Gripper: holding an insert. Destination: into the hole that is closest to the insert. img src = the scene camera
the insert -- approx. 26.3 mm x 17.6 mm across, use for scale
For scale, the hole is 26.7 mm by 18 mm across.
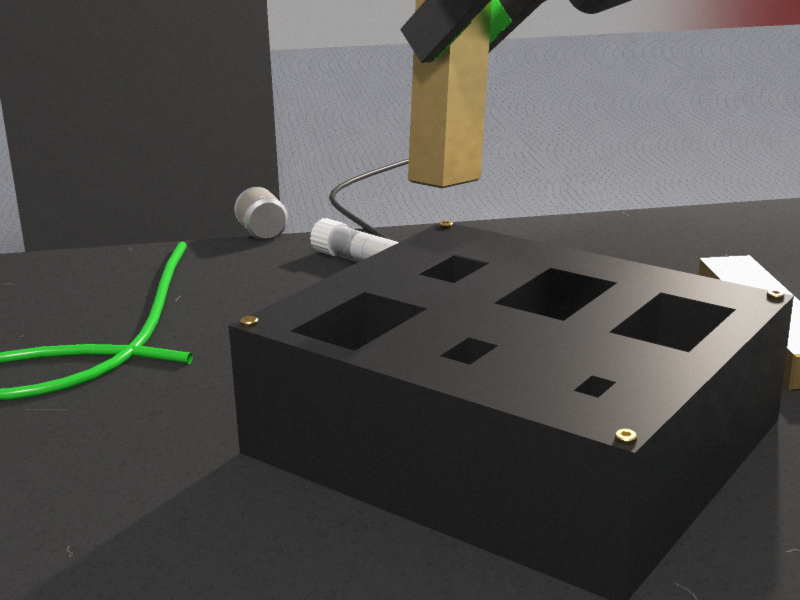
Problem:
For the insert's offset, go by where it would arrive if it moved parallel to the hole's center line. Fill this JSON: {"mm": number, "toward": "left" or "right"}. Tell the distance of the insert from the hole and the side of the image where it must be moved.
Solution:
{"mm": 3.5, "toward": "right"}

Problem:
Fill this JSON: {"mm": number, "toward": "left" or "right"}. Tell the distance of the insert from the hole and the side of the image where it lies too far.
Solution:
{"mm": 3.5, "toward": "left"}

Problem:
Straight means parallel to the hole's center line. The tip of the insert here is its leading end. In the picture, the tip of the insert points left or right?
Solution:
left

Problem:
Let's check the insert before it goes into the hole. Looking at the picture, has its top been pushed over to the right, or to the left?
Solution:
Right

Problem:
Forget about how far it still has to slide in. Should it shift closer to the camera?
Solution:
Yes

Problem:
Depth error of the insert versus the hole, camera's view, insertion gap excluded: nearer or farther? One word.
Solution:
farther

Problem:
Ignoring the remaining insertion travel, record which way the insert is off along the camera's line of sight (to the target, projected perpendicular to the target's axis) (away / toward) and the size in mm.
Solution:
Away, 2.4 mm

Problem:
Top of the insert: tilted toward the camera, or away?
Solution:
Away

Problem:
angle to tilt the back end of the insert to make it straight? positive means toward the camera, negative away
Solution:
+6°

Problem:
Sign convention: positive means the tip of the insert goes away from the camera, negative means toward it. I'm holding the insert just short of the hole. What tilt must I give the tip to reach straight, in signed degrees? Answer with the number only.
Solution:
6
